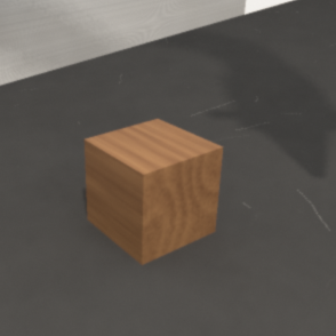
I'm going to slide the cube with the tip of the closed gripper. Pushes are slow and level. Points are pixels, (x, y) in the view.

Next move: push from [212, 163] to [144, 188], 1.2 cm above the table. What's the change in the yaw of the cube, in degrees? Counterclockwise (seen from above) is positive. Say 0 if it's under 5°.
29
